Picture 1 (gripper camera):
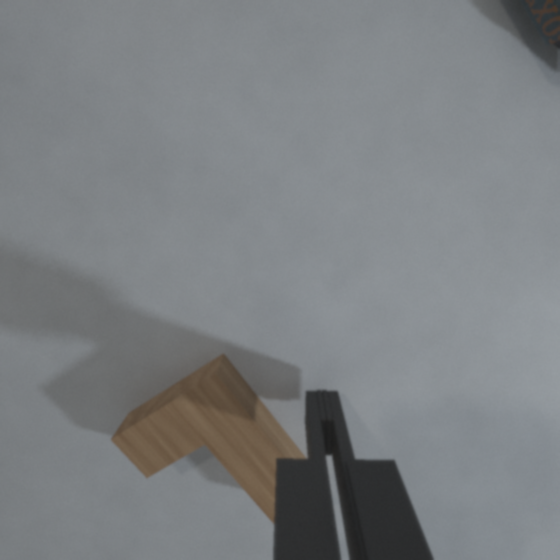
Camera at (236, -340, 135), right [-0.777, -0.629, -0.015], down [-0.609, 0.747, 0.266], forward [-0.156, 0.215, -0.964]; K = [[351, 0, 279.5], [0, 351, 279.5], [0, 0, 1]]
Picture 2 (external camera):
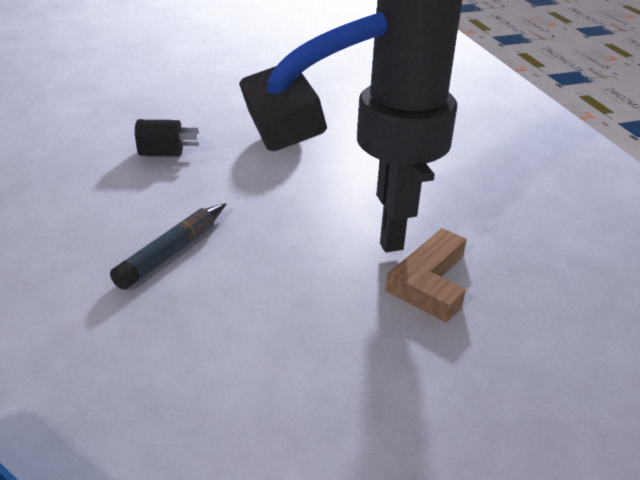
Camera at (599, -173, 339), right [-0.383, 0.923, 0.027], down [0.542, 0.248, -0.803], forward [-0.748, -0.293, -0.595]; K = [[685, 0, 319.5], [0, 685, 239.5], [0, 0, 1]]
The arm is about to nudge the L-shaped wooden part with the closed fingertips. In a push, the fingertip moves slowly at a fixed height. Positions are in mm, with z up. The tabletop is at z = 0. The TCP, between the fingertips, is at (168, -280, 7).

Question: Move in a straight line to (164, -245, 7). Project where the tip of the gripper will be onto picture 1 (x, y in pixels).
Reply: (275, 464)

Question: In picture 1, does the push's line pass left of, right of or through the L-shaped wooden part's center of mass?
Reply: Right of it

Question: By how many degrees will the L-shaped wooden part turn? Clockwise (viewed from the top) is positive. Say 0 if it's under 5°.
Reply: 23

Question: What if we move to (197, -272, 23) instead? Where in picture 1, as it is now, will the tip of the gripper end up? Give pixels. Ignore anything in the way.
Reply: (250, 401)

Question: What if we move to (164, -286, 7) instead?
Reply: (336, 401)
